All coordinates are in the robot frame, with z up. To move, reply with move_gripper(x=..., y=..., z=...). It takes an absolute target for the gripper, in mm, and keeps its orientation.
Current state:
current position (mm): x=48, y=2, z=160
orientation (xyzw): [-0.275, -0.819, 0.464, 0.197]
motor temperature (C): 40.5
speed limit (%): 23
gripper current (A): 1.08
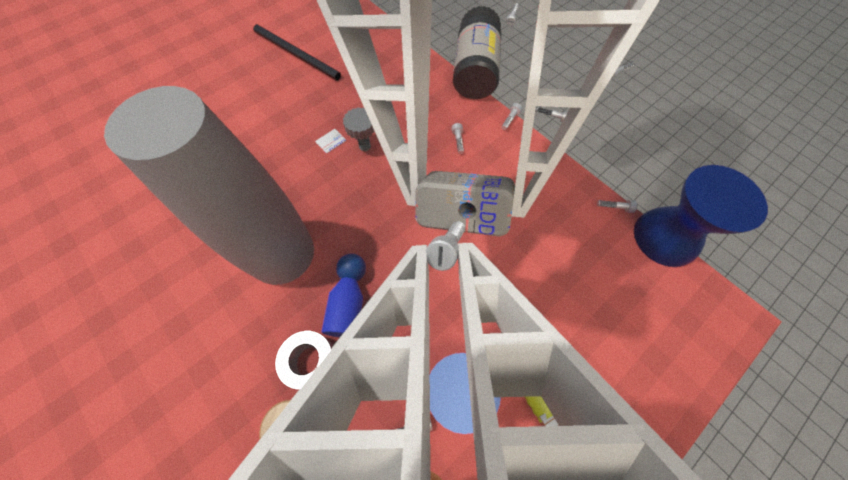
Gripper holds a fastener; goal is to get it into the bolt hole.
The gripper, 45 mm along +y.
move_gripper(x=48, y=47, z=160)
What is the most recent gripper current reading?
1.08 A
